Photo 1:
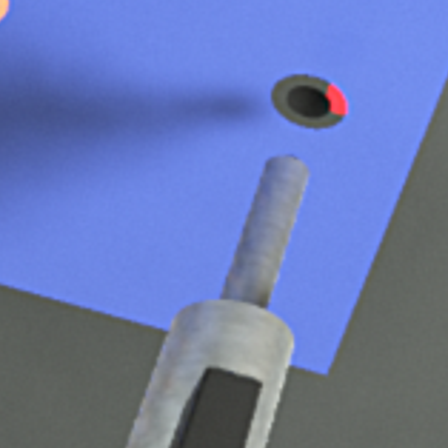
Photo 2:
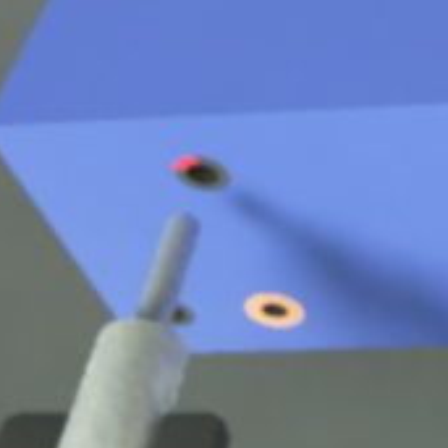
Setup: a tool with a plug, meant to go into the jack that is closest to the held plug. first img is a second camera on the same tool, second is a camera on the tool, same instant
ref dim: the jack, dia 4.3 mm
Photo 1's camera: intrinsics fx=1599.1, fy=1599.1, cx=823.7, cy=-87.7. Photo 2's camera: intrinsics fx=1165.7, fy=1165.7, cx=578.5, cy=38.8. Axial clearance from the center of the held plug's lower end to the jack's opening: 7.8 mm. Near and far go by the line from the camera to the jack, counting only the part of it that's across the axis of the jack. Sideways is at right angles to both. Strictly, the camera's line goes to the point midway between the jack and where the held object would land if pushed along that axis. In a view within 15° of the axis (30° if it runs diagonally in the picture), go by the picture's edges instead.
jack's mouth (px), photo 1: (309, 101)
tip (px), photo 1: (288, 164)
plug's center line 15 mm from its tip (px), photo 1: (243, 304)
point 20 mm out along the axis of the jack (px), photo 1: (240, 268)
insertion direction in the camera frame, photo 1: [0.03, -0.61, 0.79]
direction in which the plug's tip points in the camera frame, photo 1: [0.00, -0.66, 0.75]
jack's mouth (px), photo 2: (202, 174)
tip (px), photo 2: (185, 220)
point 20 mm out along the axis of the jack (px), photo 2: (156, 308)
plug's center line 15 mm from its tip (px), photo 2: (152, 322)
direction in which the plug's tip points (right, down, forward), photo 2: [0.00, -0.66, 0.75]
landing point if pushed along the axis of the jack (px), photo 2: (202, 171)
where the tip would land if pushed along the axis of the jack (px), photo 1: (313, 104)
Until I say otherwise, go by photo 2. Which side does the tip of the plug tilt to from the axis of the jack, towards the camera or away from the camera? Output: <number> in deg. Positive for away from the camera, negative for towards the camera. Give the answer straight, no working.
4
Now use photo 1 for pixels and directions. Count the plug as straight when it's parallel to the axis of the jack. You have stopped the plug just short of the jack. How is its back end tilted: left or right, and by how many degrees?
Right, 3°
